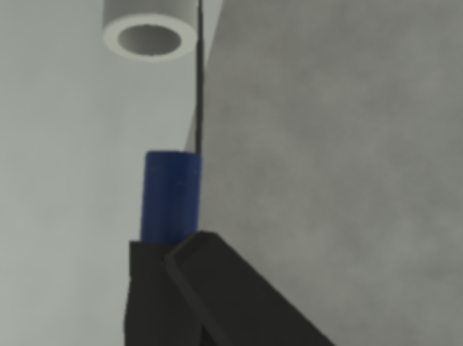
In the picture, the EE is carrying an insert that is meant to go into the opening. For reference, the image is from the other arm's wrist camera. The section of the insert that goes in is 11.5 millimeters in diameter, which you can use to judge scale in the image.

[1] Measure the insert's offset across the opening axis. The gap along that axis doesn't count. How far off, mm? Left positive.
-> -5.6 mm

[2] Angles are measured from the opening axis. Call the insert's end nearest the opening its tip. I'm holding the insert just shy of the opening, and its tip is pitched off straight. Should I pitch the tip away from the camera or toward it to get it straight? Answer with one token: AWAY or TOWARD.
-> AWAY

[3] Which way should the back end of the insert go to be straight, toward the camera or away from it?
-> Toward the camera, by 9°.

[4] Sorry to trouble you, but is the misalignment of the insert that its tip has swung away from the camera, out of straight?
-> No

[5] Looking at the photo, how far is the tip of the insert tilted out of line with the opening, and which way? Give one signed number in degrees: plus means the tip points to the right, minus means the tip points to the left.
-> 2°

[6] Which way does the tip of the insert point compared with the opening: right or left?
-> Right
